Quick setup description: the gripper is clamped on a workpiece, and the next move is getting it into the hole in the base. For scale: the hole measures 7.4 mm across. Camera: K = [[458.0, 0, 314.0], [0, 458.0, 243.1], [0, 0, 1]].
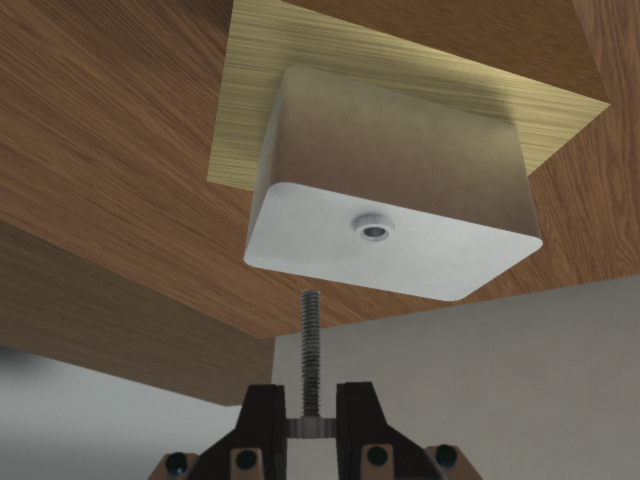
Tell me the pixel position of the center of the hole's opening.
(374, 234)
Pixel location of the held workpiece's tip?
(310, 291)
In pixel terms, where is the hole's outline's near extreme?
(375, 228)
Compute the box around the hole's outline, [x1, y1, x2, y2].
[363, 228, 385, 240]
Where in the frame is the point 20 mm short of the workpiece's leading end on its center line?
(310, 360)
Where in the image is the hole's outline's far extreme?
(373, 240)
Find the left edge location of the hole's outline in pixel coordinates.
(363, 234)
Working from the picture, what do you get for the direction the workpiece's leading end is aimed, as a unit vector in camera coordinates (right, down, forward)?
[-0.01, -0.94, 0.34]
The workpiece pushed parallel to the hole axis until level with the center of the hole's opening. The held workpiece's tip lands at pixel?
(314, 221)
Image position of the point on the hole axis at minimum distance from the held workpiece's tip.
(375, 302)
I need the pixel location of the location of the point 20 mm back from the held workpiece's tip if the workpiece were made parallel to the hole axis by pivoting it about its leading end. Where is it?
(306, 357)
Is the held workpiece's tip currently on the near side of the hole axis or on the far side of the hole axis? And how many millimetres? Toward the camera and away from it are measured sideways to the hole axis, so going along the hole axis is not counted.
Near side, 7.2 mm
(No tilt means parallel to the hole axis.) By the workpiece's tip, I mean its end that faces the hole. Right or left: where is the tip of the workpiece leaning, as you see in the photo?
left
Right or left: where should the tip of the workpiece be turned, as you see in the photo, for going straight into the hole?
right
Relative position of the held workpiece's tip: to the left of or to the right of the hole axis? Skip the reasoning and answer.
Left
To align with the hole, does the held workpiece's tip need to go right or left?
Right
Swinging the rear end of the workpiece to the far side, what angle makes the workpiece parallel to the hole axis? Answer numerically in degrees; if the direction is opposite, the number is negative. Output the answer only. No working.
-10
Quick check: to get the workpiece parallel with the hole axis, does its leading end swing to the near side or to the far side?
Far side
